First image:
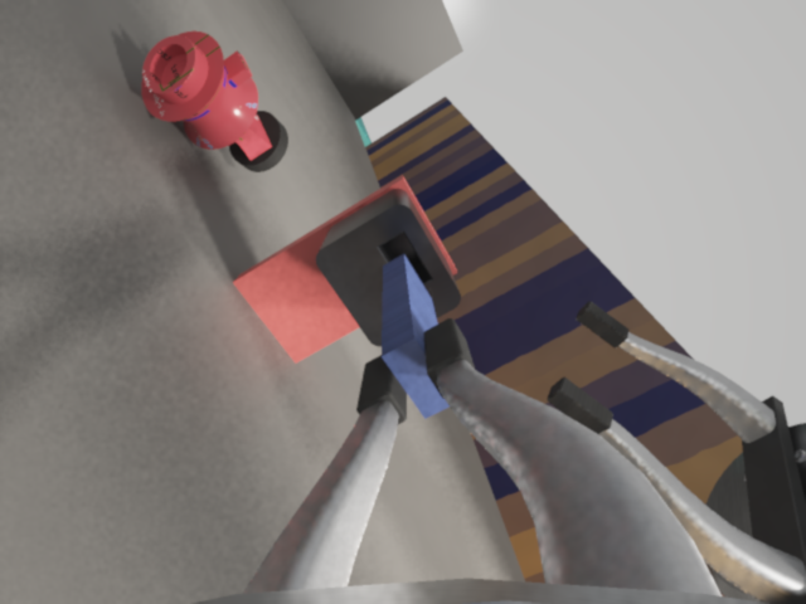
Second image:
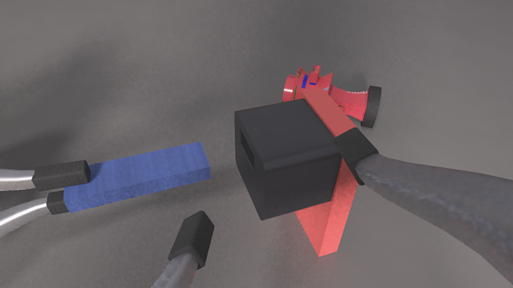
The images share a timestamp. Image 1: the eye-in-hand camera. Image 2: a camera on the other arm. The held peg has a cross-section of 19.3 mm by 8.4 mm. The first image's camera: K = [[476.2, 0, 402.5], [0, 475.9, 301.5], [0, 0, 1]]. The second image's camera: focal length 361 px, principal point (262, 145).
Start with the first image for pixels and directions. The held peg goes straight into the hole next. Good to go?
Yes. It's lined up and straight, so push it straight in.
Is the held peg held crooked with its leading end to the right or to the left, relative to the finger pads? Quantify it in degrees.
0 degrees
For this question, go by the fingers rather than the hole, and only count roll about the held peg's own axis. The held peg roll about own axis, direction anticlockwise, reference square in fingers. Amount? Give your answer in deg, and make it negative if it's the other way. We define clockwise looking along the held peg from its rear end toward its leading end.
0
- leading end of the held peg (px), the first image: (407, 282)
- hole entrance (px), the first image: (405, 263)
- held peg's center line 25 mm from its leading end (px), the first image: (411, 311)
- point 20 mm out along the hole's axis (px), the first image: (407, 280)
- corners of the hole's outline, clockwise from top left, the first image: (378, 247), (403, 232), (431, 279), (407, 293)
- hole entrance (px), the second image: (246, 150)
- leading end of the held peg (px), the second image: (205, 159)
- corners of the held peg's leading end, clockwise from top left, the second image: (200, 141), (210, 166), (211, 178), (202, 153)
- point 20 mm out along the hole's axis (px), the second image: (209, 158)
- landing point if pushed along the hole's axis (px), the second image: (246, 150)
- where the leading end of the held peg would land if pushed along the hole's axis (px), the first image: (405, 264)
